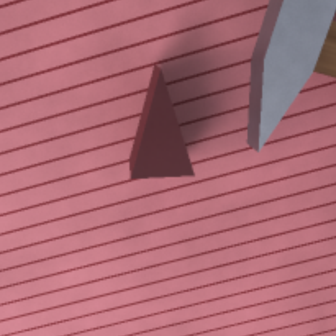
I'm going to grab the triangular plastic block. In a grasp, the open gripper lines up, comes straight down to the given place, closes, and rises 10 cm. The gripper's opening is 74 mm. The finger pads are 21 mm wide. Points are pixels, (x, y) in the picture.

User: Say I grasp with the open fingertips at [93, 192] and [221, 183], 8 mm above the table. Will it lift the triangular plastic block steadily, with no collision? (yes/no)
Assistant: no
